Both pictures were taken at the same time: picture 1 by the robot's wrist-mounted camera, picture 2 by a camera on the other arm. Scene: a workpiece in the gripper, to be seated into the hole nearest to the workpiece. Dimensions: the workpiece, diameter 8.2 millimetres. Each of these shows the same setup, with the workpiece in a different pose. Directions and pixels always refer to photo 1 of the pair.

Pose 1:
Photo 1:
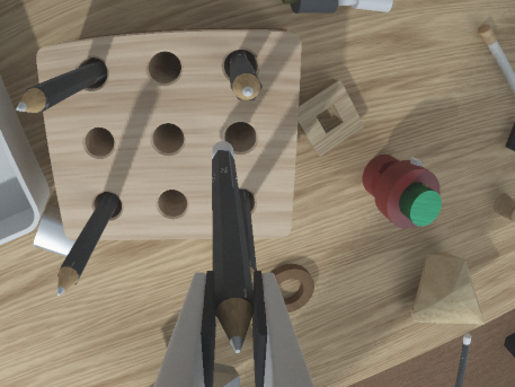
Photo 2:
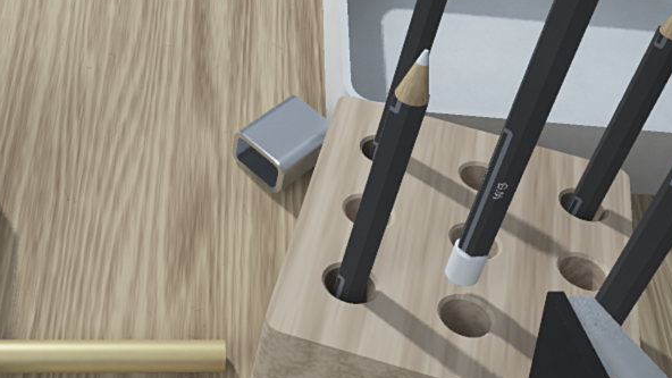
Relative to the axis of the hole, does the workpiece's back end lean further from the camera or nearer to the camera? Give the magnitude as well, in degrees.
1° further
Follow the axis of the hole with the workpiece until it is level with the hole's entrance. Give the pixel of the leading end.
(222, 146)
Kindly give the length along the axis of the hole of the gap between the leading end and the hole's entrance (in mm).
5.2

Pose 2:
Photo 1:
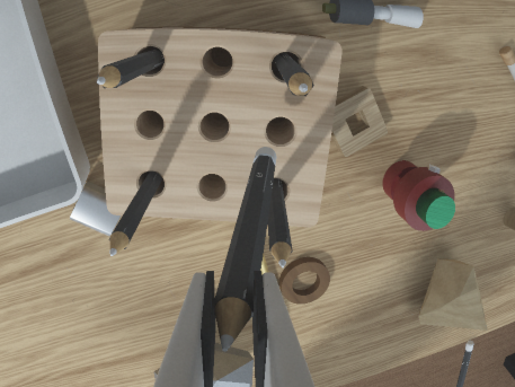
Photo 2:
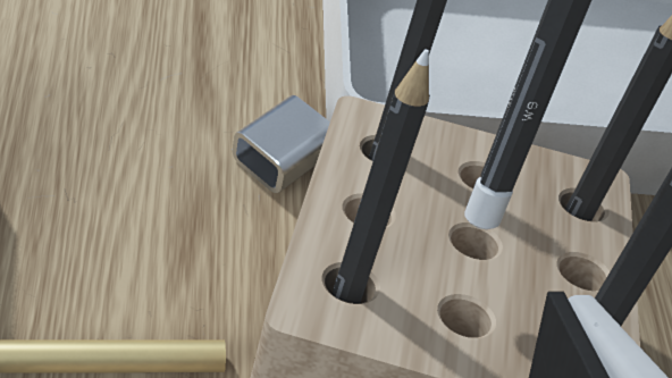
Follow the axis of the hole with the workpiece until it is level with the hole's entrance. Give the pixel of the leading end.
(264, 140)
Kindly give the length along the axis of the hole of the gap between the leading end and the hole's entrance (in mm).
23.1

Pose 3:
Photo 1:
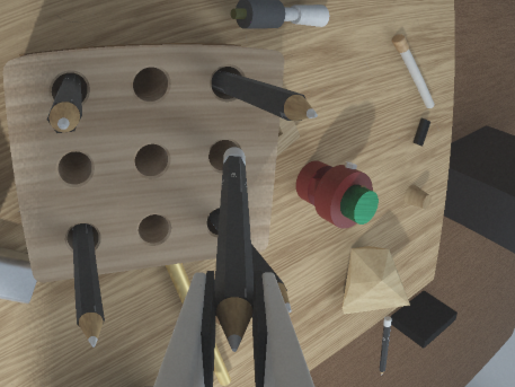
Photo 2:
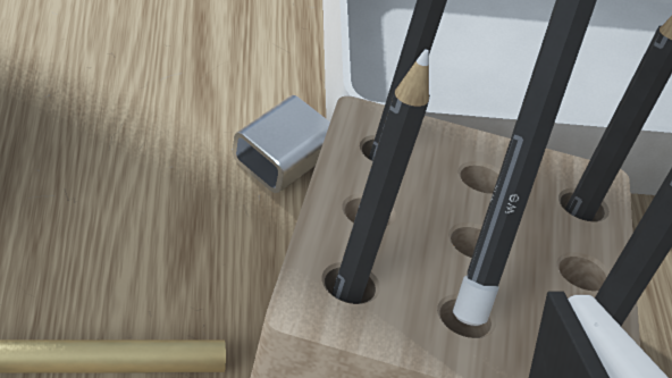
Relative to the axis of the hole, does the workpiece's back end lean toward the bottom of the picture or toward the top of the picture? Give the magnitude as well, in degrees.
1° down
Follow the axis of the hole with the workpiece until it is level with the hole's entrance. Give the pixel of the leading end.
(232, 155)
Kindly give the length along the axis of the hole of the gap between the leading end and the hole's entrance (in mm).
2.0

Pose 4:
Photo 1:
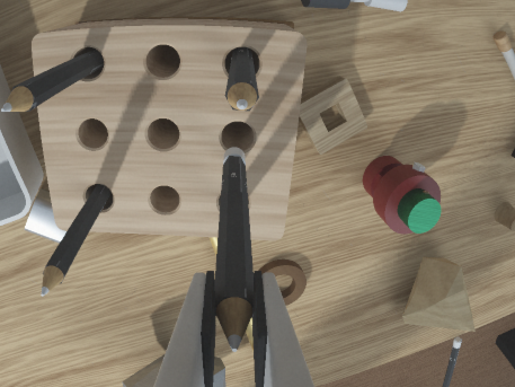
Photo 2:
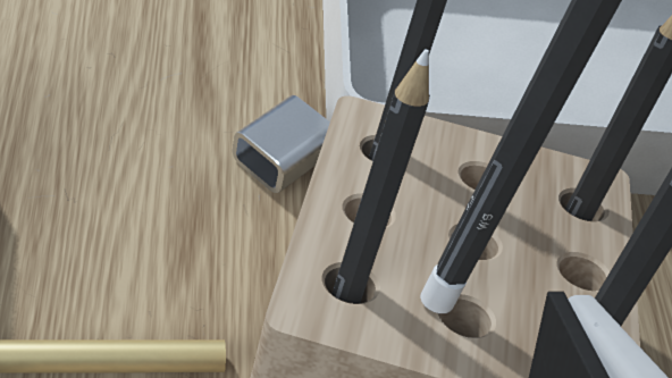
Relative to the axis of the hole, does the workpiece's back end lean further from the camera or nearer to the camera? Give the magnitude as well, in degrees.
3° nearer
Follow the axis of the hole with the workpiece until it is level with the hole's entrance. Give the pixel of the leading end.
(234, 156)
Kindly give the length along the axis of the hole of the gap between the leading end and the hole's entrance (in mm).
0.3

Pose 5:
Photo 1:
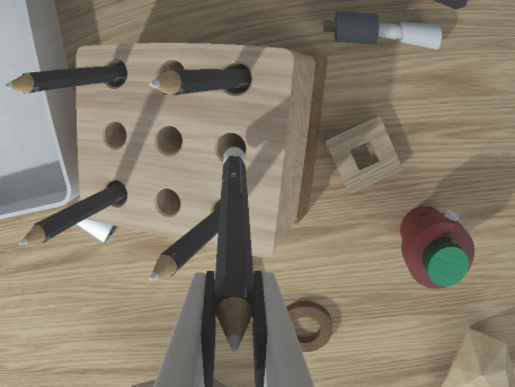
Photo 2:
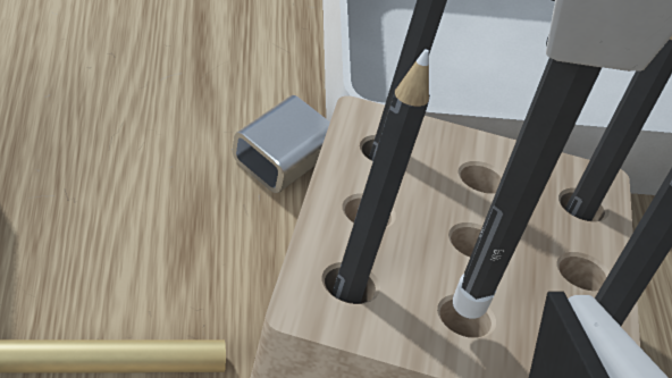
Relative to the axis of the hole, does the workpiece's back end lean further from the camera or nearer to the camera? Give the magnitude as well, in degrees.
15° nearer
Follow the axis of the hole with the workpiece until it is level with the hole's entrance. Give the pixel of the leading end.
(241, 152)
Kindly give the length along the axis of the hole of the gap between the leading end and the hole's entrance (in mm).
8.0
